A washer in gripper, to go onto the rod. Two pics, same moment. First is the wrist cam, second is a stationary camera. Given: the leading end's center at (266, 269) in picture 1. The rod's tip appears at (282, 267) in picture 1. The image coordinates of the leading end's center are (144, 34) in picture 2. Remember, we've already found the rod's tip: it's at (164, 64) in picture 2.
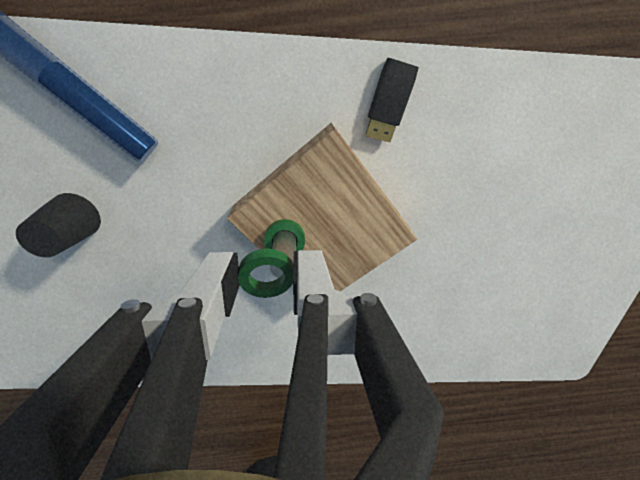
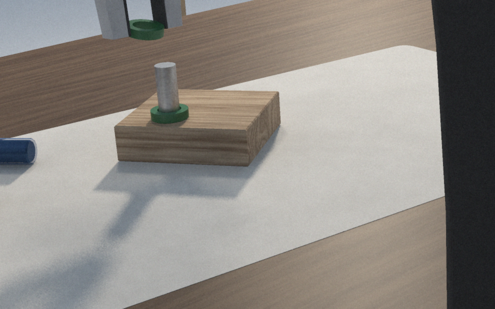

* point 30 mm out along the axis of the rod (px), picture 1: (279, 309)
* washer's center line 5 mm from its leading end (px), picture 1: (266, 277)
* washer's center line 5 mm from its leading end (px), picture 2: (144, 25)
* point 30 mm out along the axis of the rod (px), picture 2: (159, 12)
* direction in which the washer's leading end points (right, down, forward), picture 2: [-0.10, 0.90, 0.42]
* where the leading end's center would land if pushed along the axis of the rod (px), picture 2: (147, 63)
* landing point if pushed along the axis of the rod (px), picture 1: (269, 248)
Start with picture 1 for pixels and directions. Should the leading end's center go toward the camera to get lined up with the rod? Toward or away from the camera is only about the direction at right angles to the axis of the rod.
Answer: no
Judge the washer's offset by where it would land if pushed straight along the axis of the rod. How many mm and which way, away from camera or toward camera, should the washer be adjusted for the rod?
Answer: 9 mm away from the camera.
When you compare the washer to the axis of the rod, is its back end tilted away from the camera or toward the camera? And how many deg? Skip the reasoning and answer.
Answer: away, 9°
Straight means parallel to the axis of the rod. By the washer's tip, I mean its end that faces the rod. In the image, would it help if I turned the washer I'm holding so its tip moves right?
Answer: Yes
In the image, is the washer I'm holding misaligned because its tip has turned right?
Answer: No
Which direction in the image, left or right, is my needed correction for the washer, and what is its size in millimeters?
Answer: Right, 7 mm
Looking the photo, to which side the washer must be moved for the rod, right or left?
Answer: Right
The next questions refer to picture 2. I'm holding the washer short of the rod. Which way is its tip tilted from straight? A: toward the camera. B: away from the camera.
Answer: B
